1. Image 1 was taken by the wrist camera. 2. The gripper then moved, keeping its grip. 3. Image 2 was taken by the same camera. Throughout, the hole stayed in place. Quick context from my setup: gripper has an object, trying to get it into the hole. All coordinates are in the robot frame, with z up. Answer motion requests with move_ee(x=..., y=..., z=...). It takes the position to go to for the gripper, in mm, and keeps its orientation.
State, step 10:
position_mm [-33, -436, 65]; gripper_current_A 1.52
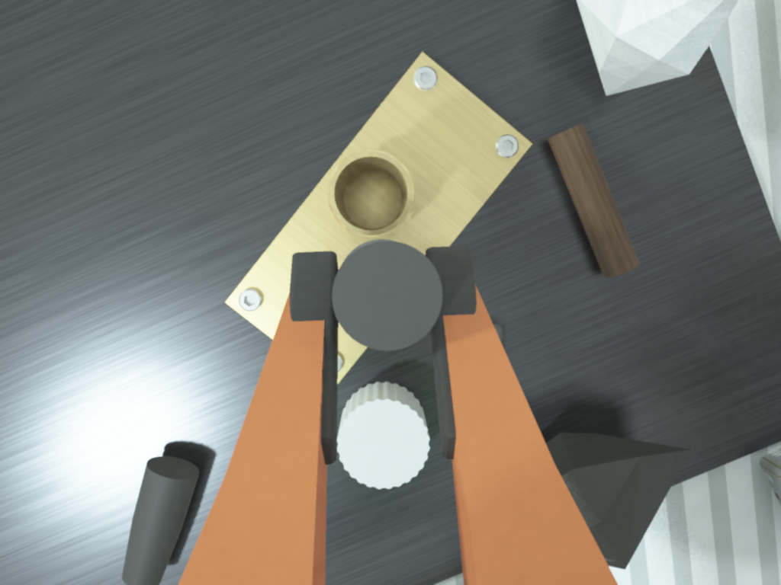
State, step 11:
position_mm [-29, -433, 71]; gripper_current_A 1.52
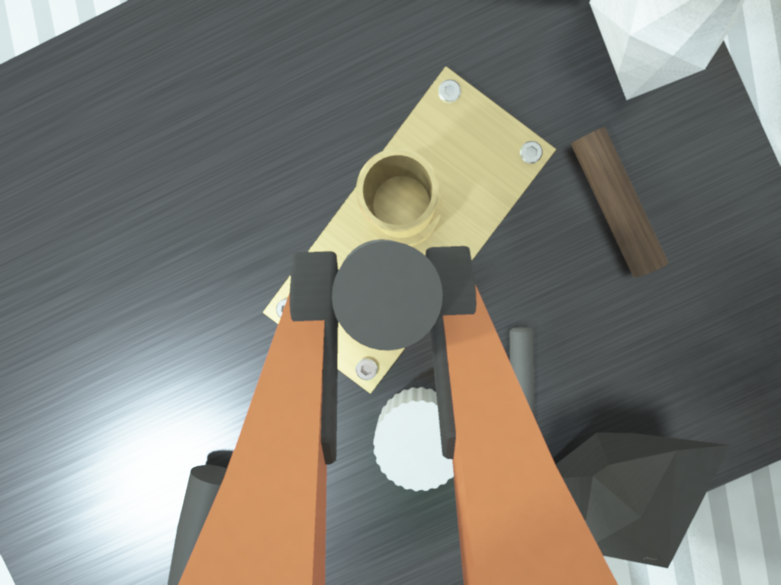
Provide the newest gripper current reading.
1.52 A
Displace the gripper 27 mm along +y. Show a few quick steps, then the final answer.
Now at [-29, -433, 71]
Move by [0, 27, 0]
x: -29 + 0 = -29
y: -433 + 27 = -406
z: 71 + 0 = 71
Final answer: move_ee(x=-29, y=-406, z=71)
